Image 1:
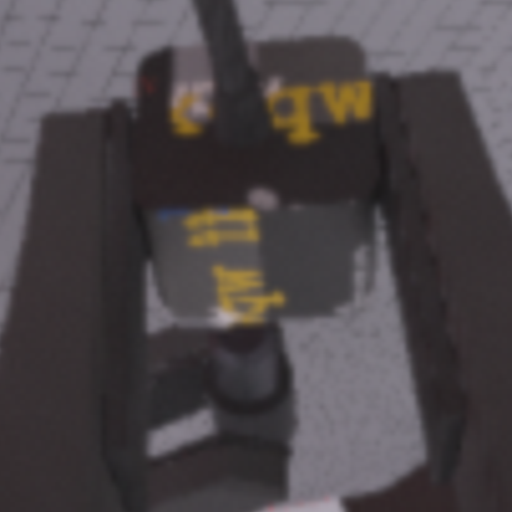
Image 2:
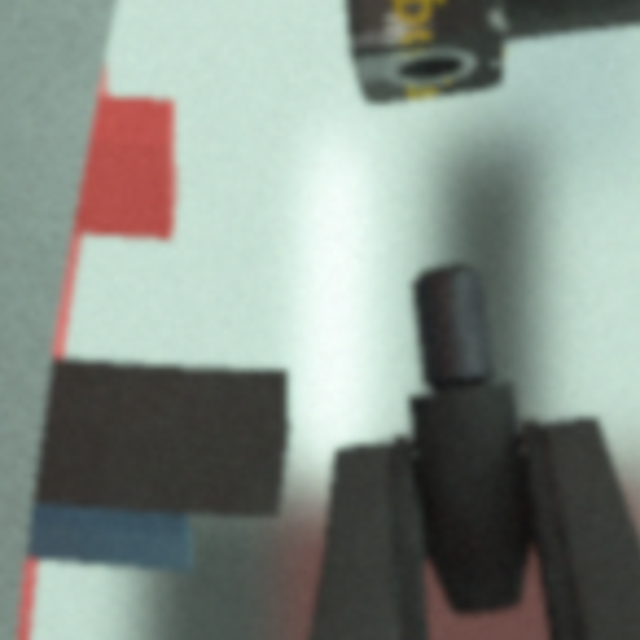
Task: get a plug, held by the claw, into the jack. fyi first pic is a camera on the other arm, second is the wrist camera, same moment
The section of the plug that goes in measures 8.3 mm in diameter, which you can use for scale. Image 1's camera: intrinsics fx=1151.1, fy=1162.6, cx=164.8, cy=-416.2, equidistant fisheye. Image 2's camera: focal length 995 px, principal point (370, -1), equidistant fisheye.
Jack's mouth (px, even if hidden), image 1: (257, 243)
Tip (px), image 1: (241, 334)
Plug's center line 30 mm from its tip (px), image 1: (255, 417)
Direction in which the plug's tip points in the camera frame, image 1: [-0.12, -0.88, -0.46]
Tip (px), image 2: (445, 268)
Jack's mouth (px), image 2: (430, 68)
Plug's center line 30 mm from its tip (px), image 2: (477, 529)
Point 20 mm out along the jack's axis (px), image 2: (451, 223)
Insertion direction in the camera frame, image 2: [-0.10, -0.90, 0.43]
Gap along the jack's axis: 26 mm
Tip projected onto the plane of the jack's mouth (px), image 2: (418, 59)
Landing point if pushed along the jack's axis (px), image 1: (224, 234)

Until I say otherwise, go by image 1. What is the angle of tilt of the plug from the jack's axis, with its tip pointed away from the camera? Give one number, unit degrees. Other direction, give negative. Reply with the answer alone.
0

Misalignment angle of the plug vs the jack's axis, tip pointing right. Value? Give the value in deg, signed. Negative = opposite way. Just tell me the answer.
0

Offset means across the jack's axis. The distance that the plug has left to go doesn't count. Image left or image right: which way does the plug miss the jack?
Image left

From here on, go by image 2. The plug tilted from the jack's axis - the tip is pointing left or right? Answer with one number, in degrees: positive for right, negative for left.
0

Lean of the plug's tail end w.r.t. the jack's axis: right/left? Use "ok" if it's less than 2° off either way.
ok
